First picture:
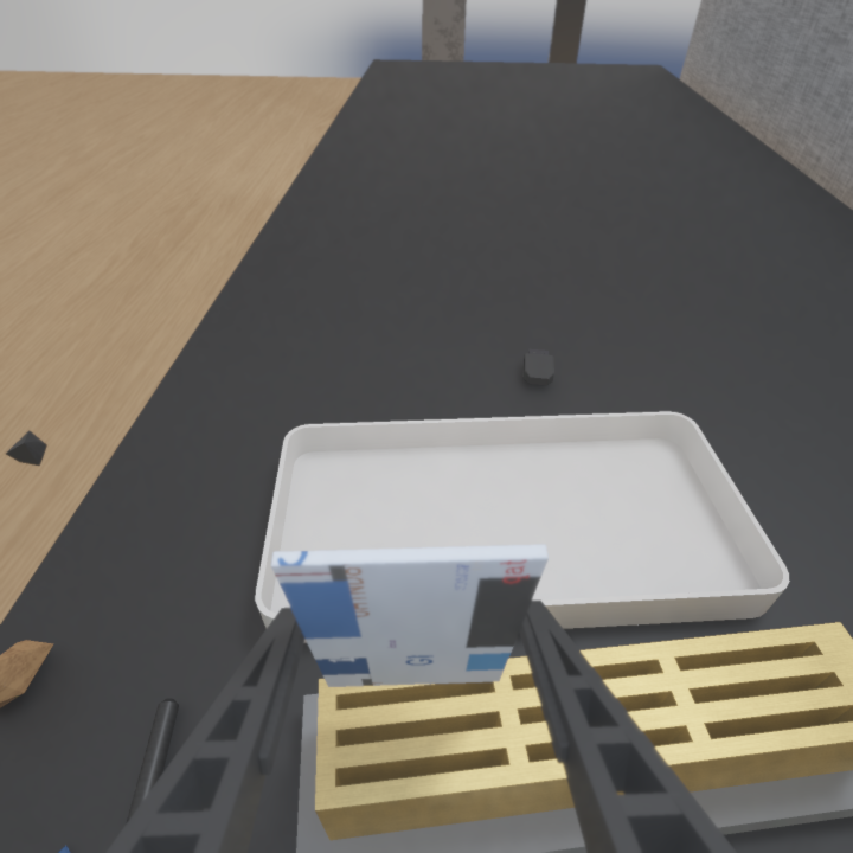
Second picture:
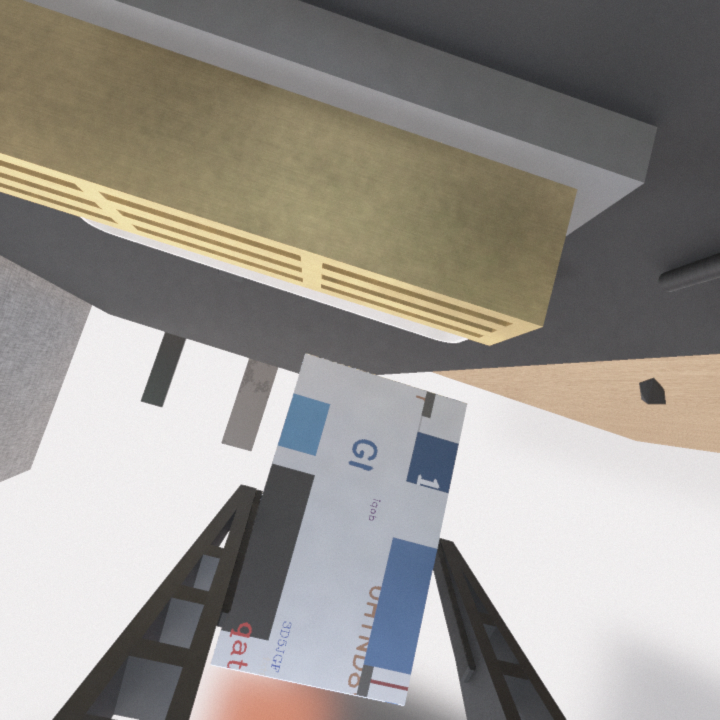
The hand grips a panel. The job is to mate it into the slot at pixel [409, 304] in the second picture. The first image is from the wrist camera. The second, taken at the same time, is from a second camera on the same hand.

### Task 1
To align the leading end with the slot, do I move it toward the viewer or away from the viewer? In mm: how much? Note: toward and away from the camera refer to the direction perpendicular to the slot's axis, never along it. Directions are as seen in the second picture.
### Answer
6.2 mm toward
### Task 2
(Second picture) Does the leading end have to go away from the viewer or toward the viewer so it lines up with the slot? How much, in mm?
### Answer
6.2 mm toward
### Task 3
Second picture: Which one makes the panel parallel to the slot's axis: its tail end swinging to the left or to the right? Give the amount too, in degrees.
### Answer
2° left
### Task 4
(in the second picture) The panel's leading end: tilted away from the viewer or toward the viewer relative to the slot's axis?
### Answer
away
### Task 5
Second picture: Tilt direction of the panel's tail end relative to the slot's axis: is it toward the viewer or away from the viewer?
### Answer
toward
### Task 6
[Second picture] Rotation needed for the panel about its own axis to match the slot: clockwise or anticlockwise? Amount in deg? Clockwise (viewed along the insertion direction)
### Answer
4° anticlockwise
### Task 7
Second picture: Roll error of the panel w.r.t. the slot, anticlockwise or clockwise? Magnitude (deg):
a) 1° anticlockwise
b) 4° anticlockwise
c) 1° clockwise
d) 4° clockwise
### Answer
d
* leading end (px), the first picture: x=414, y=679
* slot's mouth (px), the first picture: x=419, y=728
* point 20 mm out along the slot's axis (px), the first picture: x=419, y=703
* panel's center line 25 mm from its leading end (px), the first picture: x=413, y=652
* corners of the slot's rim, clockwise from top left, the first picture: x=335, y=730, x=499, y=710, x=502, y=727, x=335, y=747
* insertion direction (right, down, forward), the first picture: [-0.01, 0.73, 0.68]
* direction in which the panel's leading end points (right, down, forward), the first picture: [-0.01, 0.64, 0.77]
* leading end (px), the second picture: x=387, y=379
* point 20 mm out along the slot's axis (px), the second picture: x=389, y=371
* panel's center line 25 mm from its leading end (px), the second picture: x=365, y=464
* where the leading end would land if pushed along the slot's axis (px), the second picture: x=407, y=309
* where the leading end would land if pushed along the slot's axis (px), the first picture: x=414, y=708
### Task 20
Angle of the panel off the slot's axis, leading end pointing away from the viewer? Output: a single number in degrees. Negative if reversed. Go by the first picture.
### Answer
8
